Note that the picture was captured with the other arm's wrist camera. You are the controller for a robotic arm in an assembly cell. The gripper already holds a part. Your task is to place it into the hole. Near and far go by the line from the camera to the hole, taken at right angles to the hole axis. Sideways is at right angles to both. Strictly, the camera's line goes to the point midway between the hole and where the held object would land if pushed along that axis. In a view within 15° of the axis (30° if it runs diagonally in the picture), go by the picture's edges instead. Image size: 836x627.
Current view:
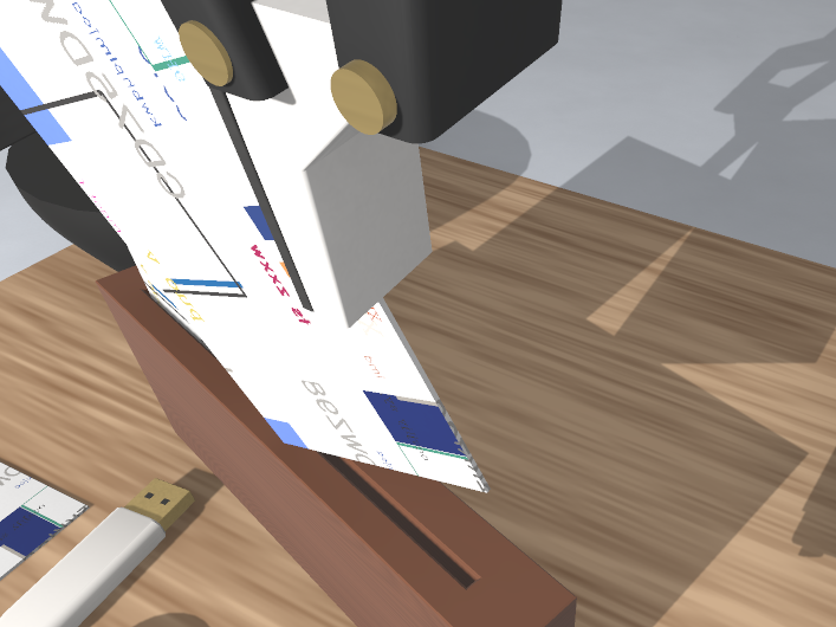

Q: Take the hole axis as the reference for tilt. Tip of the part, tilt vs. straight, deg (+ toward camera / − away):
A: 12°
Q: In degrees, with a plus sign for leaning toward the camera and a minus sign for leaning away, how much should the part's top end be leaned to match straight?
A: +12°
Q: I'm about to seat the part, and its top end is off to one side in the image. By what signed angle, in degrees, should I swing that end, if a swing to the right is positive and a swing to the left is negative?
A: 17°
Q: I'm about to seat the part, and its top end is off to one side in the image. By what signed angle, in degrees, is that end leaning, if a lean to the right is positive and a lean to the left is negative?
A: -17°
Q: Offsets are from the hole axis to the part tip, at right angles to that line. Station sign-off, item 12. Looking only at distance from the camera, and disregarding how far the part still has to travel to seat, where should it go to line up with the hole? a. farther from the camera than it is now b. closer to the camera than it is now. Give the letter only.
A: a
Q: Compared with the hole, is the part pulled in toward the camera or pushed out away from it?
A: Pulled in
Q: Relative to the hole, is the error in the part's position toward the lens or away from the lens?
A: Toward the lens
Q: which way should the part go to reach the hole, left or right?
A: left
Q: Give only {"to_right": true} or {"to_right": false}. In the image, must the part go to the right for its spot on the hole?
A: {"to_right": false}
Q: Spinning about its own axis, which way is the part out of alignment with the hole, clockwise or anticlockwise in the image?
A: It's out anticlockwise.
